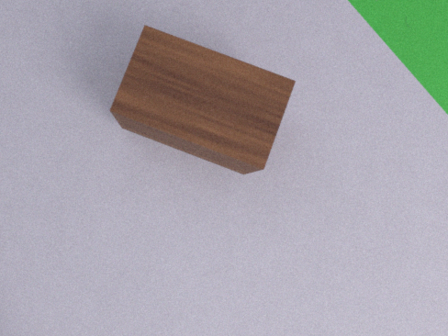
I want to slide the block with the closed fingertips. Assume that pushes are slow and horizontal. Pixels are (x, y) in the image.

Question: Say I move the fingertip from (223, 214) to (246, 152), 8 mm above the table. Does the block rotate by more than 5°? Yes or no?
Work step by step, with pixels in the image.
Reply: In the image, it goes mostly up.
The center of mass is at (199, 107). Projected to the push's height, it's at (197, 113).
The push's line passes right of the center of mass.
Pushing up, right of the center of mass, turns it counterclockwise.
Answer: Yes
